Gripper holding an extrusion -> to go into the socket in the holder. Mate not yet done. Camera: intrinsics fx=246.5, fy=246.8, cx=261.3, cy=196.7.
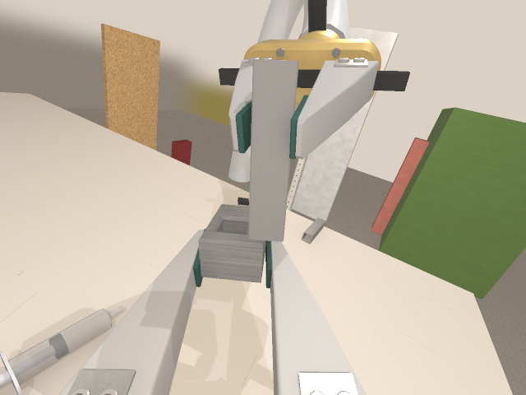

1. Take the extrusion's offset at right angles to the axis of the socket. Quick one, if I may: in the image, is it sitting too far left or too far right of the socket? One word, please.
right
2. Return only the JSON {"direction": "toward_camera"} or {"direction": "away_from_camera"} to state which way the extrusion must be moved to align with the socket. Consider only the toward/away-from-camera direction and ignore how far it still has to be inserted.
{"direction": "away_from_camera"}
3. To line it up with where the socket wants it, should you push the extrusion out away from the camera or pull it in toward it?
Push out
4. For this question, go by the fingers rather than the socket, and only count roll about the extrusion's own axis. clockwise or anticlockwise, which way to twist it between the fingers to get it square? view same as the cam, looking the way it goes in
clockwise
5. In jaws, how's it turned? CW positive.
-13°
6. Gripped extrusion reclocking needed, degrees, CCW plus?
-13°
